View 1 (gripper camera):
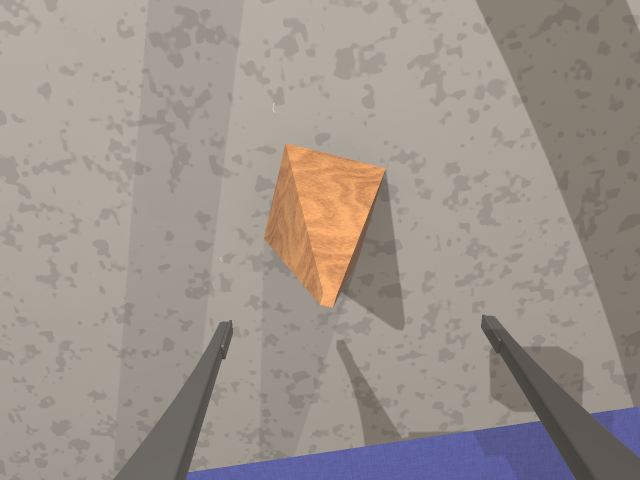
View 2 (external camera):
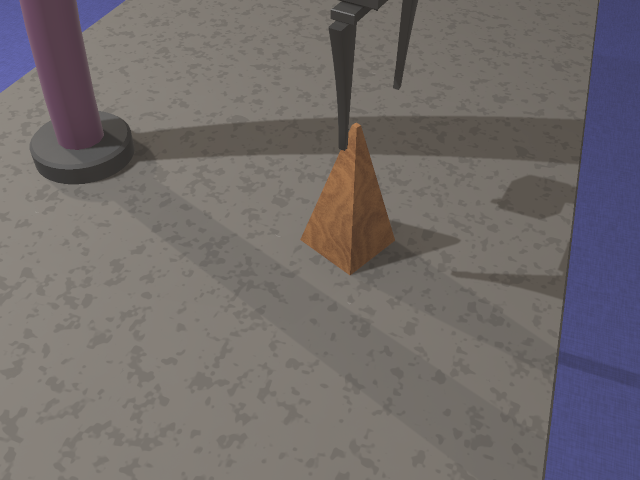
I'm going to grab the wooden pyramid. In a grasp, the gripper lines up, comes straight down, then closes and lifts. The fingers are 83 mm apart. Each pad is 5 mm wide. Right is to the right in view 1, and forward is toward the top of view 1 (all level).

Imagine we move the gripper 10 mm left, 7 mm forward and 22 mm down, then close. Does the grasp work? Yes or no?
Yes
